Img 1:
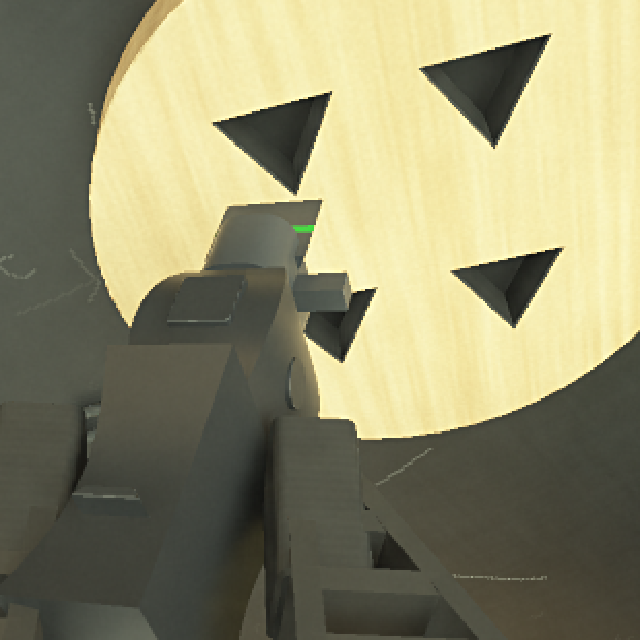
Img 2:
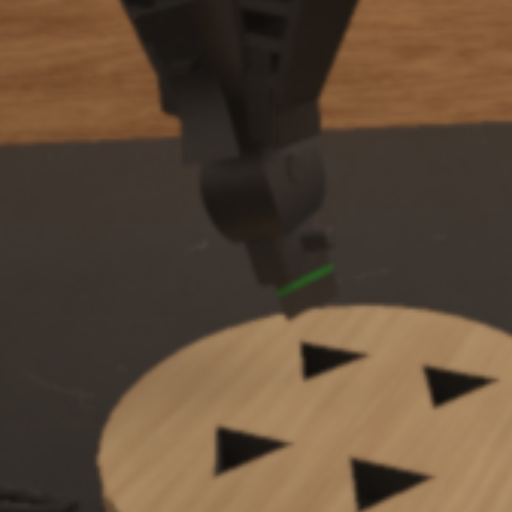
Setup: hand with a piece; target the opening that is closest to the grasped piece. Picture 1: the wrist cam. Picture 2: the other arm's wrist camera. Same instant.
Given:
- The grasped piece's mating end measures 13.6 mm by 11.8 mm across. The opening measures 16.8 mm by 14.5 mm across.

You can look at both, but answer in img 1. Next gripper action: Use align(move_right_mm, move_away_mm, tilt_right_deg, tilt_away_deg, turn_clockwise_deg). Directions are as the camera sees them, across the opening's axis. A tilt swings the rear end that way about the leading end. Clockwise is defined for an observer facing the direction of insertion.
align(0.5, -4.5, 15, -3, -1)
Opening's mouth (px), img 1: x=279, y=138
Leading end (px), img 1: x=281, y=225
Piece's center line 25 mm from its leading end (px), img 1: x=236, y=353
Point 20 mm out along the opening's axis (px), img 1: x=284, y=218
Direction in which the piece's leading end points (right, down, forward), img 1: [0.26, -0.74, 0.62]
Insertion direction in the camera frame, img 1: [0.01, -0.71, 0.70]
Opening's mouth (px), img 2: x=324, y=358
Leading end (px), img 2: x=305, y=305
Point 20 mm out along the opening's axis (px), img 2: x=318, y=276
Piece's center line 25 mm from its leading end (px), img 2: x=268, y=196
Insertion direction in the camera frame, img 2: [0.06, 0.93, 0.35]
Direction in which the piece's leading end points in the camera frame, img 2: [0.29, 0.93, 0.23]
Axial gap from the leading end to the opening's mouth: 15.1 mm
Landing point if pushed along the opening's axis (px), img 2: x=310, y=367
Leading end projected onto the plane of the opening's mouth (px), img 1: x=277, y=165
